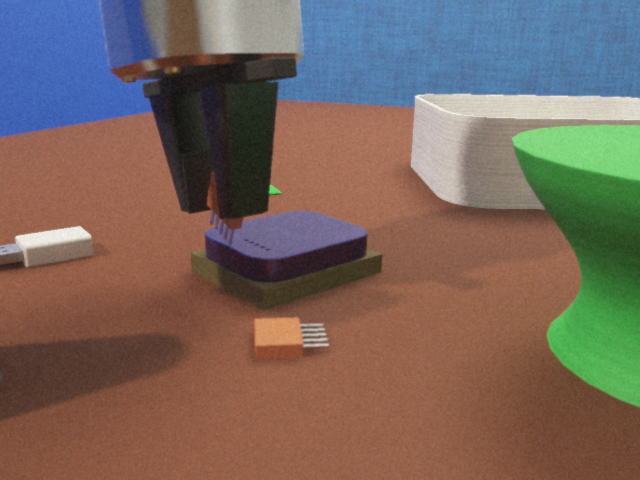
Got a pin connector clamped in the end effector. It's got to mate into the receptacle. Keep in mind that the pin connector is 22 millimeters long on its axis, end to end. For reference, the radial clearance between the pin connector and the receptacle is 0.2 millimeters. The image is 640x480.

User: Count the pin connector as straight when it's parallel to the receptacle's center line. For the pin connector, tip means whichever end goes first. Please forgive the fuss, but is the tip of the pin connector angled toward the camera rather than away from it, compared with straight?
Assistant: No
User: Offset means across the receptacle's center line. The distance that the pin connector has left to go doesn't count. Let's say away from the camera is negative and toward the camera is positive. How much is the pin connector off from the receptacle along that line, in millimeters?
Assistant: -6.5 mm
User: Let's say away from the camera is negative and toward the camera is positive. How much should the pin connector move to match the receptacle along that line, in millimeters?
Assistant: +6.5 mm
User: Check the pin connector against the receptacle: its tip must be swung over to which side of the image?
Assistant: Right
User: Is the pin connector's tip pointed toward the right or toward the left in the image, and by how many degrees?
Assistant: Toward the left, 11°
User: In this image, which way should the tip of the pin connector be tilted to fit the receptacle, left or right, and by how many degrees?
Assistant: Right, 11 degrees
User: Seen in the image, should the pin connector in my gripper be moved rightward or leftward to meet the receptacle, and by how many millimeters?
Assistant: Rightward, 13.7 mm
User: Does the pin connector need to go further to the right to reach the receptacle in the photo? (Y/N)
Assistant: Y
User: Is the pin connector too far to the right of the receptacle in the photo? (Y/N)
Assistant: N
